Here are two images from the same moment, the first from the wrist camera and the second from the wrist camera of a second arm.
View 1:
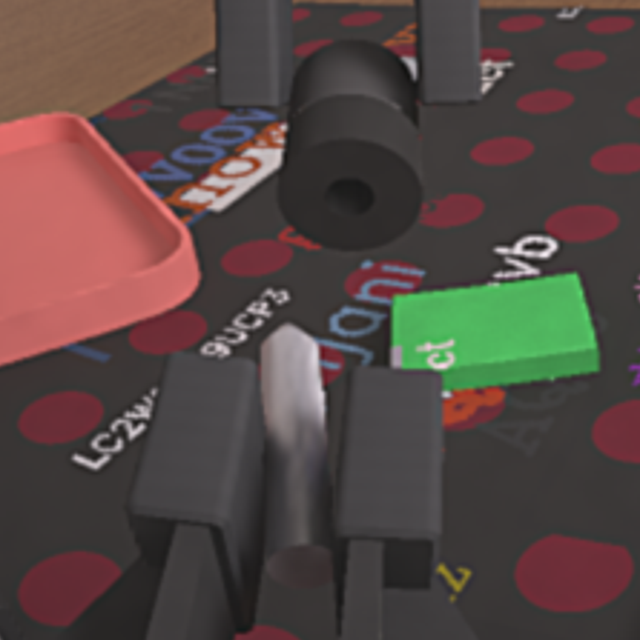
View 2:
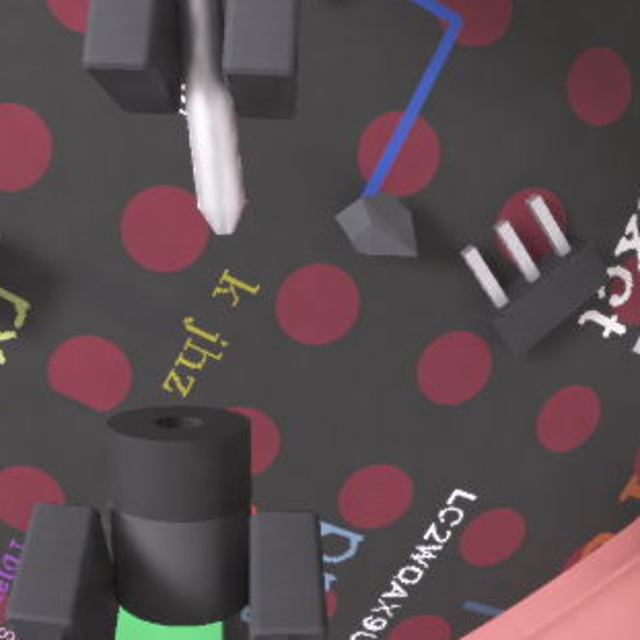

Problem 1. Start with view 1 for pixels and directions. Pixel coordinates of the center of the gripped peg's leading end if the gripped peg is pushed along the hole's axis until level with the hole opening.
[302, 197]
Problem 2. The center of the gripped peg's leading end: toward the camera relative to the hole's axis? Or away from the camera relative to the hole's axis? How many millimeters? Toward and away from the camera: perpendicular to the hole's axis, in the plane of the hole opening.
0.5 mm away
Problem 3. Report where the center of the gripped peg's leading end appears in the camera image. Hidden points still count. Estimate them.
[288, 332]
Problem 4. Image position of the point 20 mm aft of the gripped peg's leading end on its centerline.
[296, 466]
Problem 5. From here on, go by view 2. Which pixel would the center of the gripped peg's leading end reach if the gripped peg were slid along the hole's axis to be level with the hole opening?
[225, 423]
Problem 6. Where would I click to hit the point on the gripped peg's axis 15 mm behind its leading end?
[210, 105]
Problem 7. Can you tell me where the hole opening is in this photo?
[179, 422]
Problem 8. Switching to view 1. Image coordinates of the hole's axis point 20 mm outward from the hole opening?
[344, 313]
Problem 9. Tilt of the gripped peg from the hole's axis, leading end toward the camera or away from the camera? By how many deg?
8.8° away
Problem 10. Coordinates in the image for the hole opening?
[349, 197]
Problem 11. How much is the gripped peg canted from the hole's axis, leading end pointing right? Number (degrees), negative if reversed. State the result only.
-5.5
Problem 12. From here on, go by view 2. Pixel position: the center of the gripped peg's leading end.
[225, 232]
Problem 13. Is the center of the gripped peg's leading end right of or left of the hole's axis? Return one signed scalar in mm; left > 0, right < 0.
-5.5
